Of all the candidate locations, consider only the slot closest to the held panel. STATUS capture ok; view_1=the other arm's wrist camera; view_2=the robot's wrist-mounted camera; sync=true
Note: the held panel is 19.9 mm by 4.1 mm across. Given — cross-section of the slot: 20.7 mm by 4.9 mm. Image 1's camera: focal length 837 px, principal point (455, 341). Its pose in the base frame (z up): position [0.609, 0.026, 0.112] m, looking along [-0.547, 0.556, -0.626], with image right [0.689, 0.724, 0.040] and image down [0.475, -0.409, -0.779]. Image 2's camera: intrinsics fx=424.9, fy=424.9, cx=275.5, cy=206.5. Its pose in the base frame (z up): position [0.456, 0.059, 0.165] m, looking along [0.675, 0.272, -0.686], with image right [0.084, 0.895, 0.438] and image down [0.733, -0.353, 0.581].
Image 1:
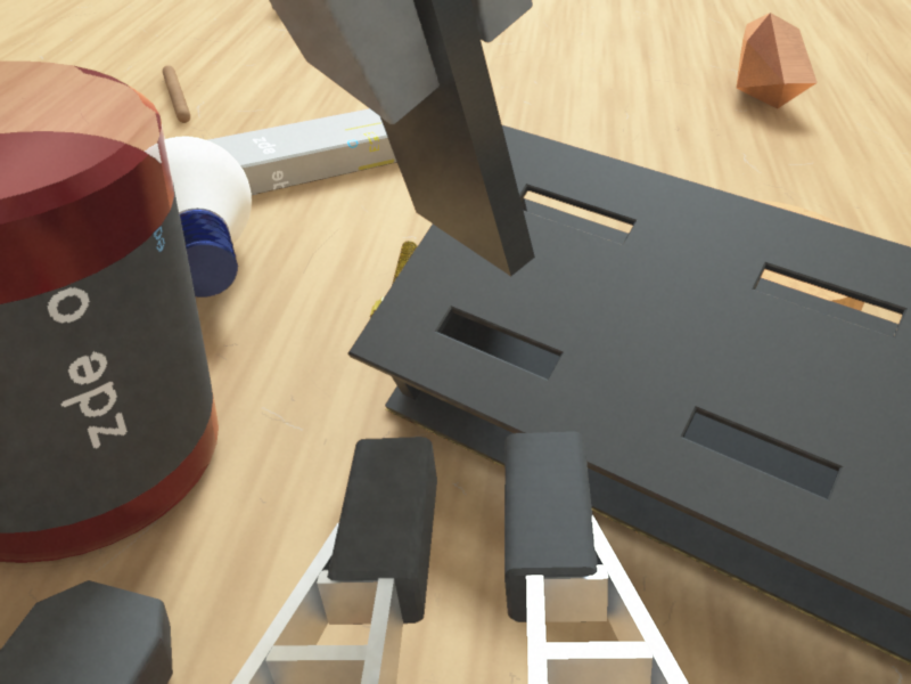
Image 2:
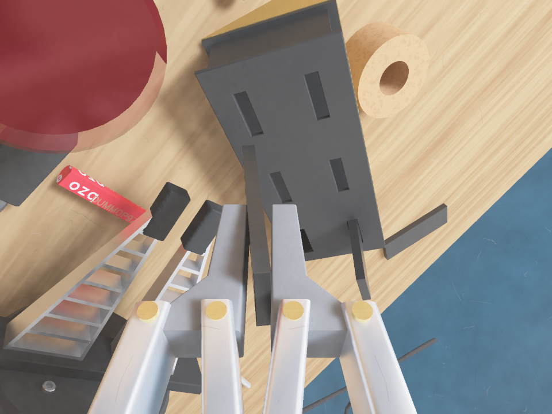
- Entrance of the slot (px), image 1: (497, 341)
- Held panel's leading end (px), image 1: (472, 235)
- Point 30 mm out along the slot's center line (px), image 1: (459, 236)
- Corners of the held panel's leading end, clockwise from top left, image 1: (416, 213), (438, 197), (535, 258), (511, 277)
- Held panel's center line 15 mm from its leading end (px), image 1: (443, 143)
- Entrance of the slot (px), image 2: (248, 115)
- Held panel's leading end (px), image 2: (249, 170)
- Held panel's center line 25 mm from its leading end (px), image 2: (254, 217)
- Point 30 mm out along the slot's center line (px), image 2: (244, 169)
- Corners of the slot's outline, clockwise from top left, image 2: (232, 95), (245, 91), (263, 133), (251, 136)
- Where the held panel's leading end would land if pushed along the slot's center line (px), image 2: (252, 117)
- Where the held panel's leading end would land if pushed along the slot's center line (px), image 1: (507, 338)
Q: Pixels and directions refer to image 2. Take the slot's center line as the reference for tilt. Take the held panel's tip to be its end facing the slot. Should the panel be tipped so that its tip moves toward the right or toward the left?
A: Its tip should move toward the right.
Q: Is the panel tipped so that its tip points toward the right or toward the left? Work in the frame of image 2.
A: Its tip points toward the left.
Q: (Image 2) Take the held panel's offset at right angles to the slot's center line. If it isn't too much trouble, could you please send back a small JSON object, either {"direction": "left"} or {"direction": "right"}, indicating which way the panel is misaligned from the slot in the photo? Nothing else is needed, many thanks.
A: {"direction": "right"}
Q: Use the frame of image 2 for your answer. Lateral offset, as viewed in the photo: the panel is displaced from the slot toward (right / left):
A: Right
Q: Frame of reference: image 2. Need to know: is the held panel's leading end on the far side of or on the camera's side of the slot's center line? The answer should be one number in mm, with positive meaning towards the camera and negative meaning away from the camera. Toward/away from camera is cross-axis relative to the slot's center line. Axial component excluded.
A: -0.7
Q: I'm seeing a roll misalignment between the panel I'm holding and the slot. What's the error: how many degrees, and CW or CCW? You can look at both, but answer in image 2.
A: 17.3° CW
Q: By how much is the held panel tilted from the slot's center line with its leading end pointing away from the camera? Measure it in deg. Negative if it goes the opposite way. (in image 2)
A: 10.8
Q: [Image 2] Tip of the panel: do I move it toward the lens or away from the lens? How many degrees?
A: Toward the lens, 10.8°
